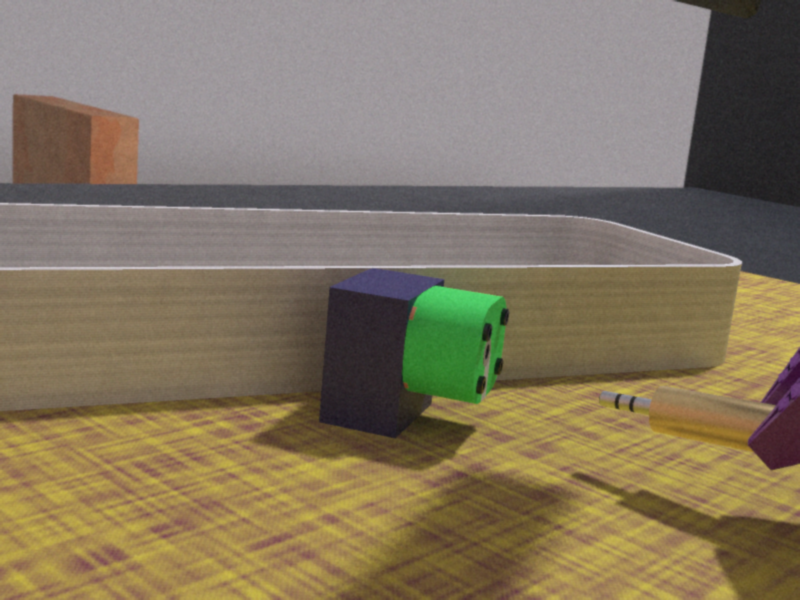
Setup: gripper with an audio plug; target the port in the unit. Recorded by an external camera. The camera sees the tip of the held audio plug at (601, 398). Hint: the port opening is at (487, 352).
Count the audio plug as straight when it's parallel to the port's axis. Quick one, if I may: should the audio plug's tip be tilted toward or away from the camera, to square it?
Toward

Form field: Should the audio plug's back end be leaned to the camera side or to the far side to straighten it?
The back end should be leaned 21° to the far side.

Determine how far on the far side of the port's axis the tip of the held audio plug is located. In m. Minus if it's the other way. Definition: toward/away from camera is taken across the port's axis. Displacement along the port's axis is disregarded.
0.002

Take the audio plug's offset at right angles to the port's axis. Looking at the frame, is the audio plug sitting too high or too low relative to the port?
Too low

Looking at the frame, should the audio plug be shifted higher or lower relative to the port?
Higher

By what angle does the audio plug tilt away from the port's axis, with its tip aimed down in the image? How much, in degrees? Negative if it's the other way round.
0

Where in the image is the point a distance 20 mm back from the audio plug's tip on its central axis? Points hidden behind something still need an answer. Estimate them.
(685, 414)

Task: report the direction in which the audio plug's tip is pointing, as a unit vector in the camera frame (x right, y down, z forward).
[-0.77, -0.11, 0.63]

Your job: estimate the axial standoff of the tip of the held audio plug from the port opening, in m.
0.027

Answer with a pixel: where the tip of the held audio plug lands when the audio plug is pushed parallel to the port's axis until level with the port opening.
(484, 376)

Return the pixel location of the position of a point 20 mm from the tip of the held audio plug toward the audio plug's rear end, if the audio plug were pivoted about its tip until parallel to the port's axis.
(692, 415)

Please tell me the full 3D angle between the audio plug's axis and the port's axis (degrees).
21
